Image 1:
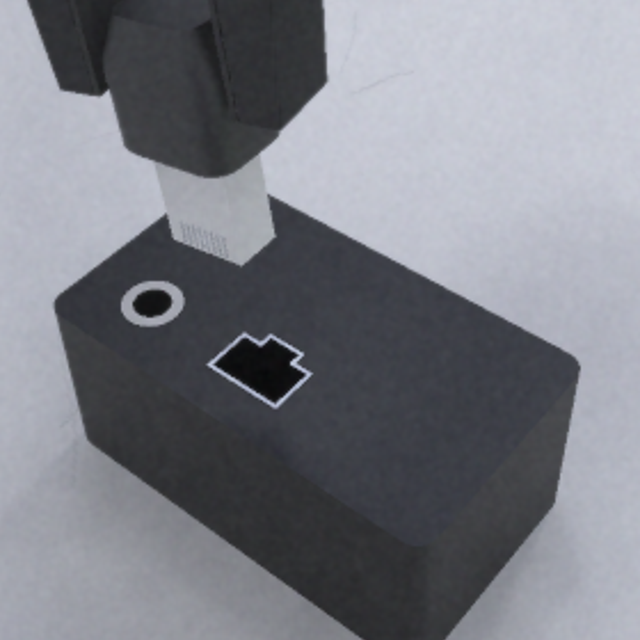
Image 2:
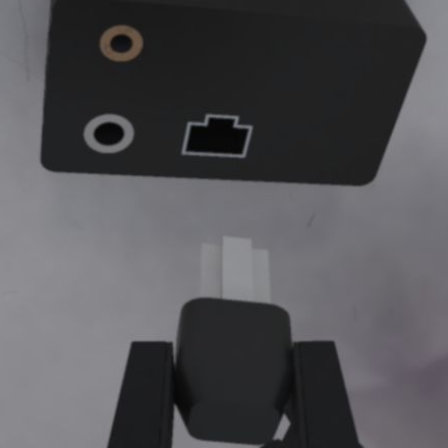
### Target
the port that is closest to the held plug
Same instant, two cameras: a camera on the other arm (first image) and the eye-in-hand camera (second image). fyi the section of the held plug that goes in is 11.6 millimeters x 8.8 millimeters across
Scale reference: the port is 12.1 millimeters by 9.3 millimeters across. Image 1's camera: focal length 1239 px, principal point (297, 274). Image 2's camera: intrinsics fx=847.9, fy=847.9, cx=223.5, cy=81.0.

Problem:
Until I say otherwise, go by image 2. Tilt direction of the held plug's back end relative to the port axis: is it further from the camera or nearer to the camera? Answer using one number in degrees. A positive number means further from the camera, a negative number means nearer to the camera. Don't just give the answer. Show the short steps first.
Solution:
If it were straight, the held plug would be seen about 48° from end-on
It's seen about 45° from end-on
Its back end leans 48 - 45 = 3° nearer to the camera, so its tip points further from the camera
Answer: -3
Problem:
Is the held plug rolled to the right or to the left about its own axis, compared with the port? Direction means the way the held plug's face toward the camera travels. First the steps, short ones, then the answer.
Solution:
Across its tip, its midline runs from (200, 255) to (264, 262)
Matched to the port, that would run from (200, 254) to (264, 263)
So it's rolled about 2° to the left
Answer: Left
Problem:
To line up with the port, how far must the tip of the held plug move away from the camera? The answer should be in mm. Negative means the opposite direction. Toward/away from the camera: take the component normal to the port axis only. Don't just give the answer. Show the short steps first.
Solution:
Image 2: tip at (232, 259), port at (217, 140)
Image 1: tip at (224, 239), port at (259, 369)
Let g be the gap along the axis, d the offset away from image 2's camera, and s the offset to the right in image 2
s ≈ -1.6 mm
In image 2 it looks 21.2 mm out along the axis: 0.65 g + 0.76 d + 0.01 s = 21.2
In image 1 it looks 16.8 mm out along the axis: 0.66 g - 0.68 d - 0.33 s = 16.8
Solving: g = 28.4 mm, d = 3.6 mm
Answer: -3.6
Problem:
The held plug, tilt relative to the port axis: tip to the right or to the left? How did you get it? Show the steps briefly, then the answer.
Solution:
Tip at (232, 259)
30 mm back along its center line: (233, 406)
If it were straight, that would be at (261, 409)
The difference has a component of 27.3 px to the left
At about 6.75 px/mm, that's 27.3 / 6.75 = 4.0 mm
Its back end leans asin(4.0 / 30) = 8° that way, so its tip points to the right
Answer: Right
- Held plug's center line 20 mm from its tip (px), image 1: (194, 104)
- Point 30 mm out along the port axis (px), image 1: (246, 215)
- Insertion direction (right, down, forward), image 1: [0.04, 0.71, 0.70]
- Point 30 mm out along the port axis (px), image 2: (239, 249)
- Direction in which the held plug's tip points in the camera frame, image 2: [0.00, -0.55, 0.84]
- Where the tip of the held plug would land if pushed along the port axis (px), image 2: (212, 154)
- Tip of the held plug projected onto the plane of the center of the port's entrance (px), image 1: (239, 385)
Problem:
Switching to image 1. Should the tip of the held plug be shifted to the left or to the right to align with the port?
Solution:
Right
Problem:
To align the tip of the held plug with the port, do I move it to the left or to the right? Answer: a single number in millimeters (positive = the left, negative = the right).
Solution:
-3.1
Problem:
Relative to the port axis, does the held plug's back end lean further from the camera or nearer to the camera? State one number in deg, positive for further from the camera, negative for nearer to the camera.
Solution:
+7
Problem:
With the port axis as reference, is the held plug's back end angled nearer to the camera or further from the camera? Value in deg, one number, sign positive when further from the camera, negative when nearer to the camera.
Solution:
+7
